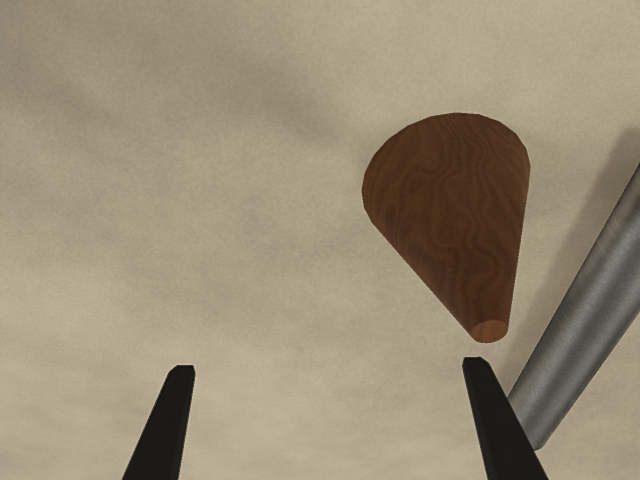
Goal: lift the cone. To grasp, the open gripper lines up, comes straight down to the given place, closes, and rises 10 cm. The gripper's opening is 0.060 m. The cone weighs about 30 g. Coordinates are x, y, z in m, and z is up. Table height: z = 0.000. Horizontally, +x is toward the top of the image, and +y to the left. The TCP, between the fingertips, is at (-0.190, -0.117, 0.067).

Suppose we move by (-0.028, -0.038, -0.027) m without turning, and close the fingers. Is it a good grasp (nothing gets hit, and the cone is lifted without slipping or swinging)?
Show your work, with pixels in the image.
Open fingertips: (351, 347) and (555, 341)
Their height above the table: 0.041 m
Way in: clear.
Between the pads: nothing. They close 0.014 m to the side of it.
Answer: No.

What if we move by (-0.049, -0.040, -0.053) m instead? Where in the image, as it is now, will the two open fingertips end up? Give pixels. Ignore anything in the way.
(351, 325) and (521, 320)

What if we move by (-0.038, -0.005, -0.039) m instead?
(248, 337) and (434, 332)

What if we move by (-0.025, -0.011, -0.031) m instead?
(262, 331) and (465, 326)

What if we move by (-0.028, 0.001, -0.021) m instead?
(217, 366) and (426, 361)

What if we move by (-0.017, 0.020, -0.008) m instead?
(131, 382) and (365, 376)

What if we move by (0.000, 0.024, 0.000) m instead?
(88, 370) and (356, 363)

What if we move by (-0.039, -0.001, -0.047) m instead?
(236, 320) and (416, 315)
